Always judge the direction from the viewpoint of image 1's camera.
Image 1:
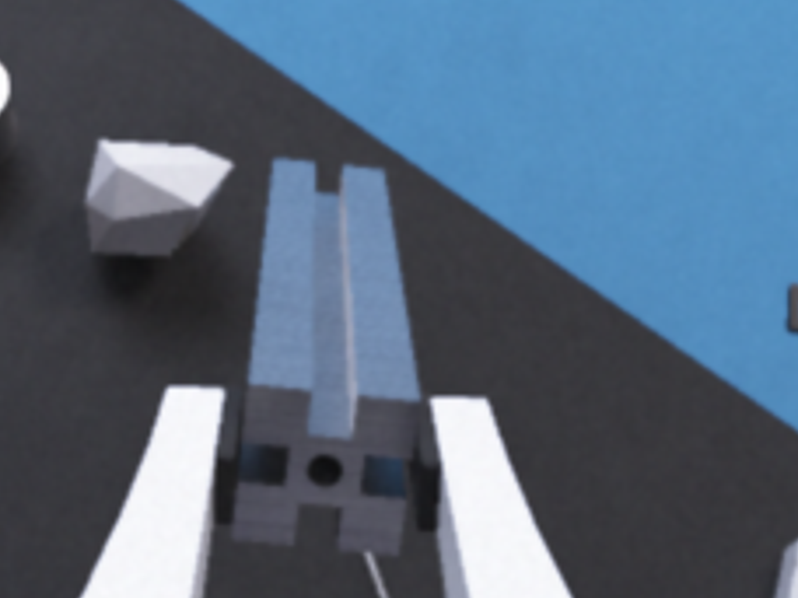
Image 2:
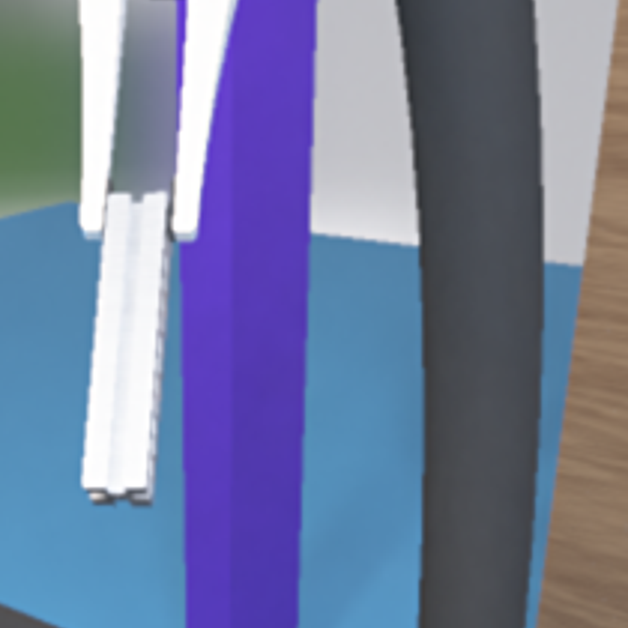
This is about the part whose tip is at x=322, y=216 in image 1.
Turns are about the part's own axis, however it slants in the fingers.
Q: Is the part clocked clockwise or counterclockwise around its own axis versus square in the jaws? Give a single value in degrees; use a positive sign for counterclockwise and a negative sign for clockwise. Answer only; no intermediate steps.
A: -4
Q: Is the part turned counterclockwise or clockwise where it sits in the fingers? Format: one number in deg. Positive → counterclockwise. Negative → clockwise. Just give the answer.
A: -4
